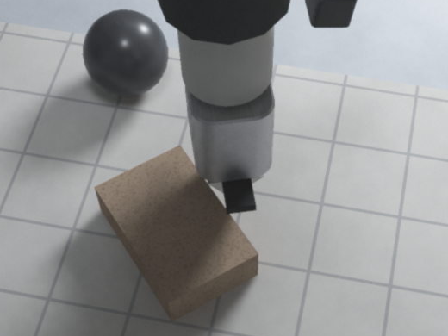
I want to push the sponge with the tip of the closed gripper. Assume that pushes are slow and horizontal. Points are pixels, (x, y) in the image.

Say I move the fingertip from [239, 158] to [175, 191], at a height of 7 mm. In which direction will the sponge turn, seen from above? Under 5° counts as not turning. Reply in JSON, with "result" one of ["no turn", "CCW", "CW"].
{"result": "CCW"}
